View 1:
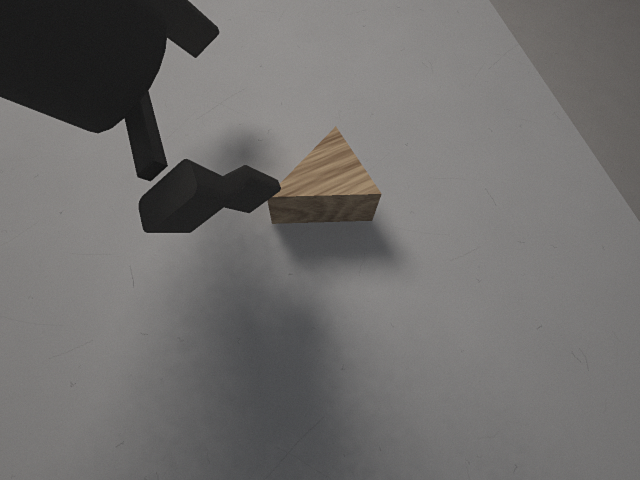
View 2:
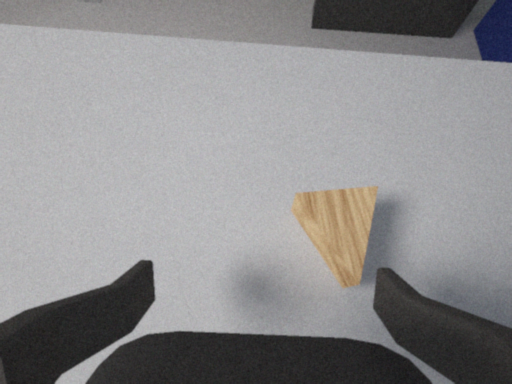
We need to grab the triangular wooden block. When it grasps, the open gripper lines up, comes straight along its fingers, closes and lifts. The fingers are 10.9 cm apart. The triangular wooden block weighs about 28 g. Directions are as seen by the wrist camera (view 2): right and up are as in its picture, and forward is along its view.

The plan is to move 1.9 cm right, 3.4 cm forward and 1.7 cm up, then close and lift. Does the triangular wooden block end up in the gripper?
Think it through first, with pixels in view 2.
Open fingertips: (205, 236) and (379, 241)
Their height above the table: 2.0 cm
Way in: clear.
The fingers overlap it by 2.3 cm from their tips.
Width at the pads: 3.0 cm
Once gripped, the pads press on it about 25° from head-on.
Weight: about 28 g
Center of mass: (336, 225)
The pads can hold that.
Answer: Yes
